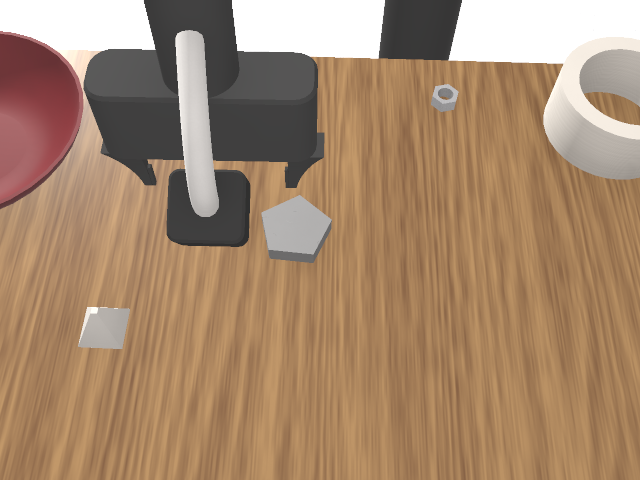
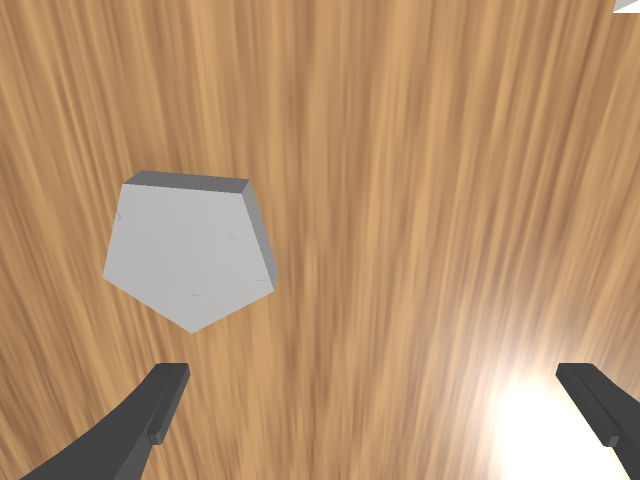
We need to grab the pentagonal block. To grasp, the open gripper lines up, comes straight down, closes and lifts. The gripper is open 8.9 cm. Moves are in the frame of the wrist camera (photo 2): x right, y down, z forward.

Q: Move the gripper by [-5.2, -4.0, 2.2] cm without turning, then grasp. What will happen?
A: It's held firmly, and lifts cleanly.
